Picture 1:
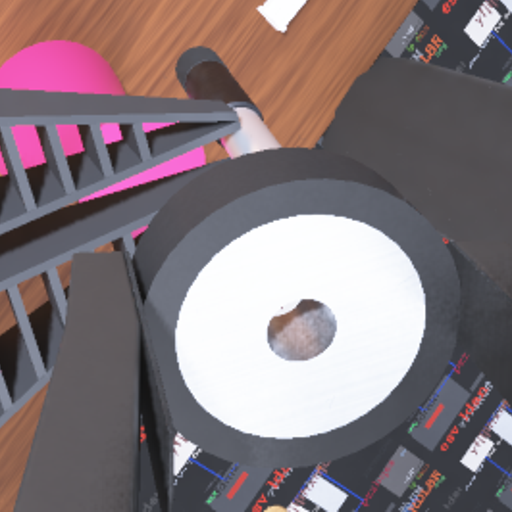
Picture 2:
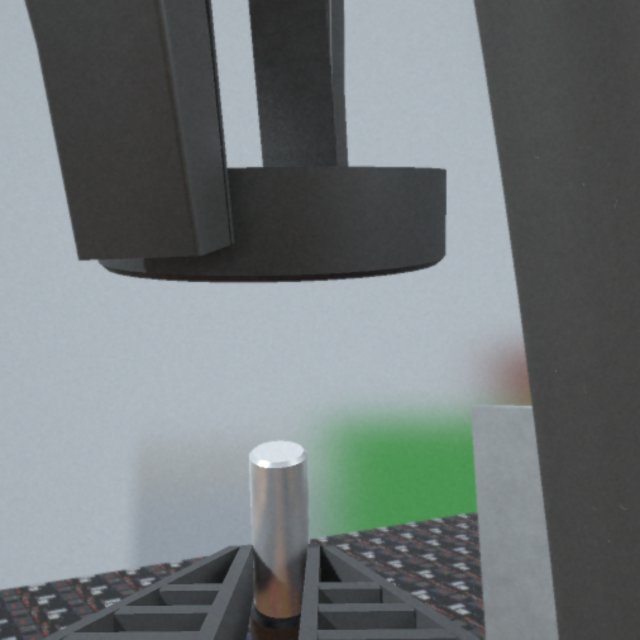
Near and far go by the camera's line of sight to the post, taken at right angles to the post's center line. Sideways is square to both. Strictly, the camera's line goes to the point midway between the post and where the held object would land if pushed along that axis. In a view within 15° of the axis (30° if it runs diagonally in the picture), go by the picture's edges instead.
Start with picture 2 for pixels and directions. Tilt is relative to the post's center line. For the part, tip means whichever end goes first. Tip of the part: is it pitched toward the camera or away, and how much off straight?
Toward, 2°
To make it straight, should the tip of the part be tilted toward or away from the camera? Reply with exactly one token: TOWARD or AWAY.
AWAY
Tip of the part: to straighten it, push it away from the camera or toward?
Away
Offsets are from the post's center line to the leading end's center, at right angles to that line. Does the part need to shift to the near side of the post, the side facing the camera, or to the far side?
far
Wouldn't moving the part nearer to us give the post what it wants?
No
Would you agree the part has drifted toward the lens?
Yes
